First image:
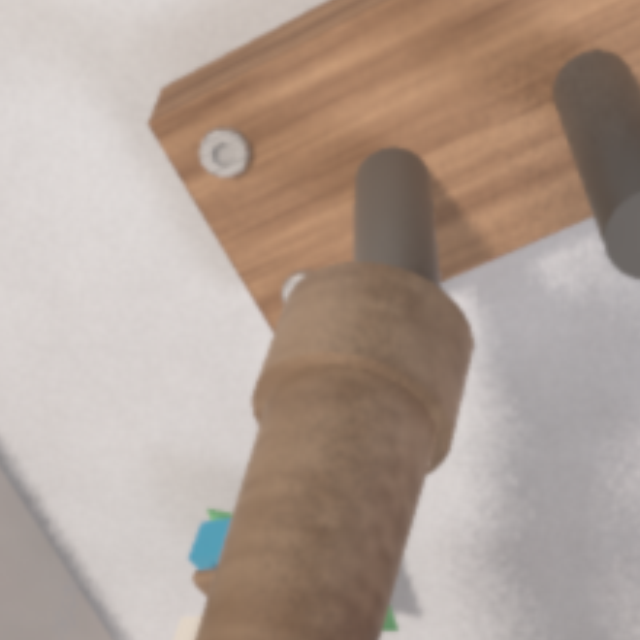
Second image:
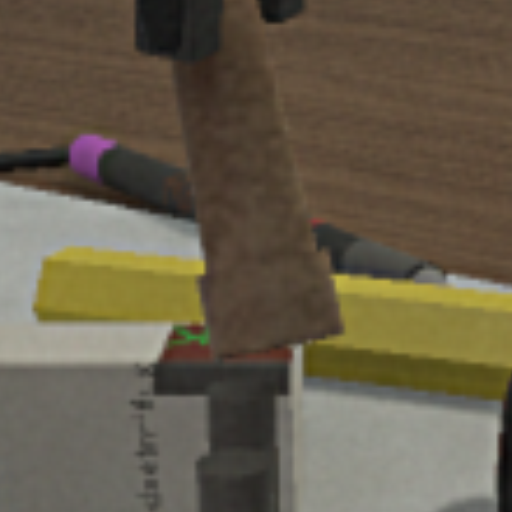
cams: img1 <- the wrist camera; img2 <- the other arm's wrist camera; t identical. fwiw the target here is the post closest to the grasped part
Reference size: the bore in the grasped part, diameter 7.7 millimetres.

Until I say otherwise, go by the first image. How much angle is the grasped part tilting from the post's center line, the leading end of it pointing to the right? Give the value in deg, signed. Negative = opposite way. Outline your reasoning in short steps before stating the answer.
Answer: Leading end at (377, 329)
20 mm back along its center line: (310, 560)
If it were straight, that would be at (379, 496)
The difference has a component of 73.8 px to the left
At about 16.68 px/mm, that's 73.8 / 16.68 = 4.4 mm
Its back end leans asin(4.4 / 20) = 13° that way, so its leading end points to the right
Final answer: +13
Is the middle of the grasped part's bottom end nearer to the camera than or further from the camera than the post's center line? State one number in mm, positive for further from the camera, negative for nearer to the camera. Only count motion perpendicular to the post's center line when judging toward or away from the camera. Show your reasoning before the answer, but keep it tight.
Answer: The first image: leading end at (377, 329), post at (398, 343)
The second image: leading end at (279, 347), post at (241, 389)
Let g be the gap along the axis, d the offset away from the first image's camera, and s the offset to the right in the first image
s ≈ -1.5 mm
In the first image it looks -1.1 mm out along the axis: 0.5 g + 0.87 d + 0.01 s = -1.1
In the second image it looks 4.1 mm out along the axis: 0.94 g + 0.15 d - 0.3 s = 4.1
Solving: g = 4.5 mm, d = -3.8 mm
Final answer: -3.8
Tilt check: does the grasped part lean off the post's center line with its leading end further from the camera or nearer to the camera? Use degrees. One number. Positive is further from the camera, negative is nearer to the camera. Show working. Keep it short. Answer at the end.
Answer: Leading end at (377, 329)
20 mm back along its center line: (310, 560)
If it were straight, that would be at (379, 496)
The difference has a component of 77.2 px further from the camera
At about 13.22 px/mm, that's 77.2 / 13.22 = 5.8 mm
Its back end leans asin(5.8 / 20) = 17° that way, so its leading end points nearer to the camera
Final answer: -17
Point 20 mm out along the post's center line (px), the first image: (404, 502)
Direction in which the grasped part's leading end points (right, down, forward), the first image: [0.28, -0.75, 0.60]
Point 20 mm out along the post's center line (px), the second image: (233, 200)
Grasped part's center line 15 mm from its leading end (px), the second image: (249, 203)
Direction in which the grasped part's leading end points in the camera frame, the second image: [0.20, 0.98, -0.02]
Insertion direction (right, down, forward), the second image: [0.03, 0.95, 0.31]
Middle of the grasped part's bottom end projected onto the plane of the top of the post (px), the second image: (280, 389)
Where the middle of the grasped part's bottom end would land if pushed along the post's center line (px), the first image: (377, 300)
